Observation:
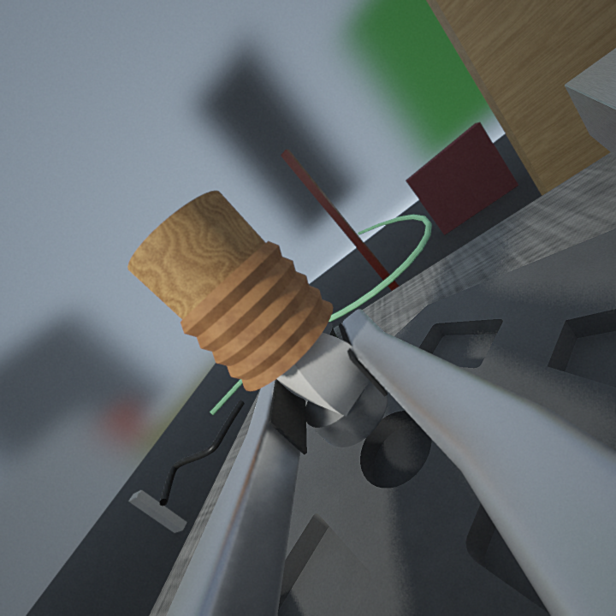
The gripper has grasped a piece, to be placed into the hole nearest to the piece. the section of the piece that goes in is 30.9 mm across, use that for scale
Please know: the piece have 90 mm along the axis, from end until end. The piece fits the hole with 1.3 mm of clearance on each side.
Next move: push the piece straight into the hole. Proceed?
Not yet. Move the piece 1.1 mm right. Then push it straight in.
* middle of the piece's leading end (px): (355, 412)
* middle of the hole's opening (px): (393, 445)
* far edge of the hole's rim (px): (373, 426)
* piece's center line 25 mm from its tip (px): (313, 369)
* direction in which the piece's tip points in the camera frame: [0.66, 0.71, 0.24]
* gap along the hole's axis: 22.9 mm
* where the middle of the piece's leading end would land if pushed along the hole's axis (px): (391, 447)
